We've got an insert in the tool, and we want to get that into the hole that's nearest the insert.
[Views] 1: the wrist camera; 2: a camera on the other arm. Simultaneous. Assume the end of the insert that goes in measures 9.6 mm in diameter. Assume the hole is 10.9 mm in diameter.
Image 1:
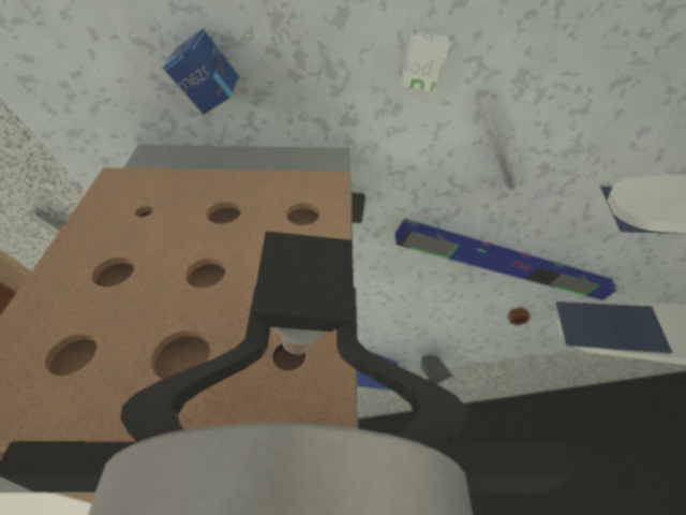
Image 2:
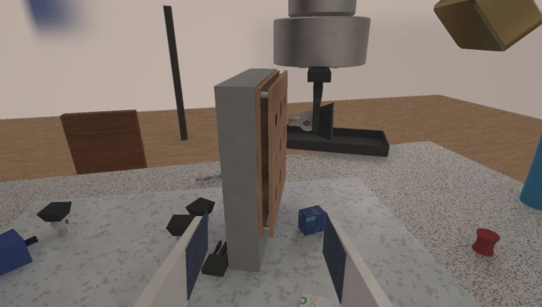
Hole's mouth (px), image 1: (289, 355)
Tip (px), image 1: (297, 340)
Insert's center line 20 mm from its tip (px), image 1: (302, 305)
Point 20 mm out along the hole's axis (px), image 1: (284, 321)
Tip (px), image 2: (289, 120)
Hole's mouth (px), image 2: (276, 119)
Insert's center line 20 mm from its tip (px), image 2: (313, 120)
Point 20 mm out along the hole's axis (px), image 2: (300, 120)
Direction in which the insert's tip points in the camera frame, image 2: [-0.96, -0.06, 0.27]
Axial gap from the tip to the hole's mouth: 11.3 mm
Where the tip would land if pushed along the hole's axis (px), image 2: (275, 119)
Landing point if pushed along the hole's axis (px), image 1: (299, 359)

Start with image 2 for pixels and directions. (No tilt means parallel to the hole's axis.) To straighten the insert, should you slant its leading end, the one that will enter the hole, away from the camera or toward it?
toward

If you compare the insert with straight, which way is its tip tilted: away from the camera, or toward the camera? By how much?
Away from the camera, 8 degrees

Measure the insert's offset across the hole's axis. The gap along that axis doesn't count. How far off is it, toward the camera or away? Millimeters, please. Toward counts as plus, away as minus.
+3.7 mm

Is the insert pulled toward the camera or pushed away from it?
pulled
